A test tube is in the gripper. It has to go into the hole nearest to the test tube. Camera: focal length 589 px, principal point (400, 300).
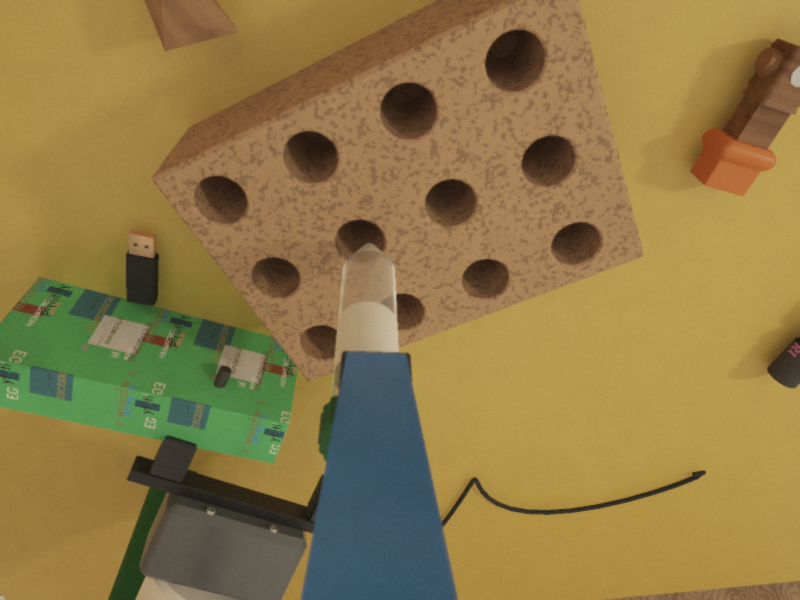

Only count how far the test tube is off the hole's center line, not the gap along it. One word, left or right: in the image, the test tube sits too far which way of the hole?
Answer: right
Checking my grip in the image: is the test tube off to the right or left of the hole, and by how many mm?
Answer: Right, 4 mm
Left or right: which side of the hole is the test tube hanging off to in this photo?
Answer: right
